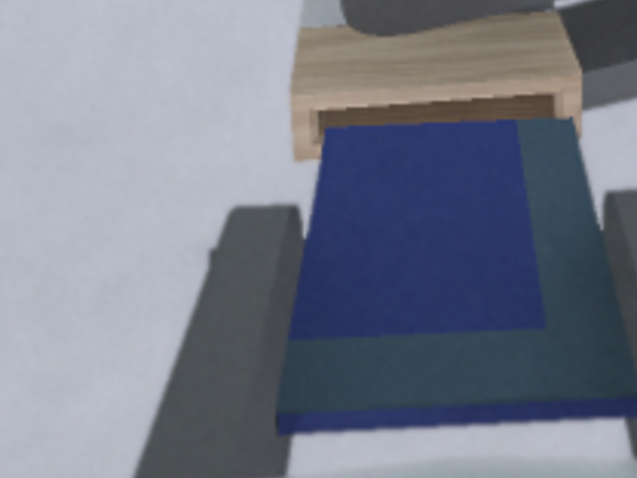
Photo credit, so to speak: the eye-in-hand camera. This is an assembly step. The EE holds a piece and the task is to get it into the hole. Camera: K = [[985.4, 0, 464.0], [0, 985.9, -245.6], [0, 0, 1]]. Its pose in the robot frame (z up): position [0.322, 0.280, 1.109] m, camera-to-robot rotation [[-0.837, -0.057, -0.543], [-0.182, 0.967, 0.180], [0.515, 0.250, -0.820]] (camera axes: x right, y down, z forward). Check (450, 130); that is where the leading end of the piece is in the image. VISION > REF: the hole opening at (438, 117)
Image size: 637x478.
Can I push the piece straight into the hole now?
No. Swing the piece's rear end 3.5° right, pivoting on its leading end. Move the piece 1 mm left and 2 mm to the far side. Then push it straight in.

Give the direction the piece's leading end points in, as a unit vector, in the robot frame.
[-0.49, -0.02, -0.87]

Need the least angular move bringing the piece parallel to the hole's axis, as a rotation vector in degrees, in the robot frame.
[1, -3, -1]

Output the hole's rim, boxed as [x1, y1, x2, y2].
[315, 96, 557, 140]

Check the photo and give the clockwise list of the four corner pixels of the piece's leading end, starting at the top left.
(325, 126), (573, 115), (573, 135), (327, 145)

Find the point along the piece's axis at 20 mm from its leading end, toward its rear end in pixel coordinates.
(455, 281)

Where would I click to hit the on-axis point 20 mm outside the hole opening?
(454, 252)

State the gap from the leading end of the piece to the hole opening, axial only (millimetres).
5

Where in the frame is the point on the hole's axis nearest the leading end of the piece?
(442, 148)

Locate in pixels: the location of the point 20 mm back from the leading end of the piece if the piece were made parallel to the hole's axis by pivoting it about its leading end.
(470, 278)

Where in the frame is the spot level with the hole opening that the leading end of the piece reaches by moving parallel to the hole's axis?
(446, 100)
